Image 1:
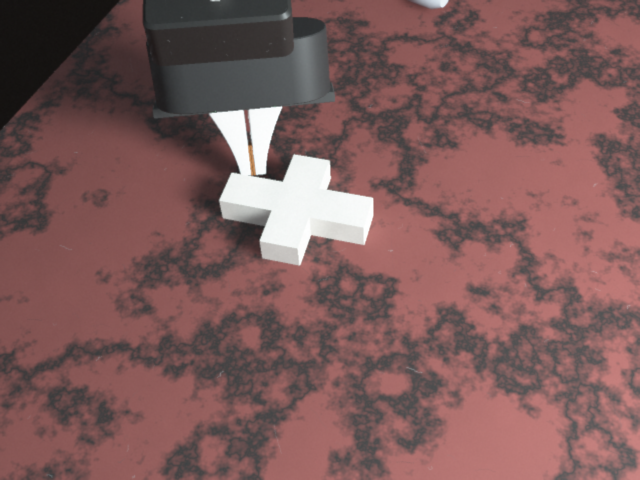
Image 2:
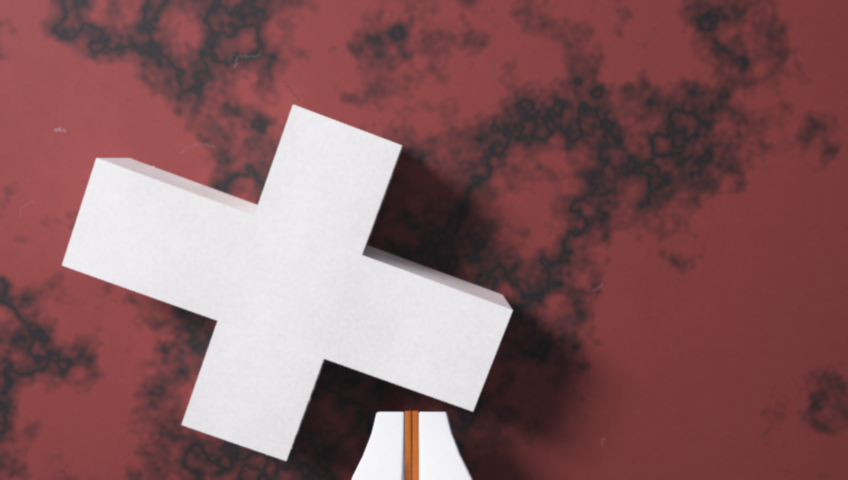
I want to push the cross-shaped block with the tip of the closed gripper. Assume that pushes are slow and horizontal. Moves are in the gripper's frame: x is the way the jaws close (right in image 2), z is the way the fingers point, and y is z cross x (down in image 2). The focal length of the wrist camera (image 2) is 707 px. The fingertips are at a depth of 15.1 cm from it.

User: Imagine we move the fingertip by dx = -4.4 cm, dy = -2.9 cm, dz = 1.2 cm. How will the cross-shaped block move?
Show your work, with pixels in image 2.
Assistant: The push goes from [411, 422] to [197, 279].
In image 2, it goes mostly left.
The center of mass is at [296, 280].
The push's line passes below the center of mass.
Pushing left, below the center of mass, turns it clockwise.
Answer: It slides, and turns clockwise by about 35° (seen from above).

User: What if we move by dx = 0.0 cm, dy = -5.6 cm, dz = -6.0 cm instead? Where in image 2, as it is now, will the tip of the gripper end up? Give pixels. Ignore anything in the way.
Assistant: [411, 444]
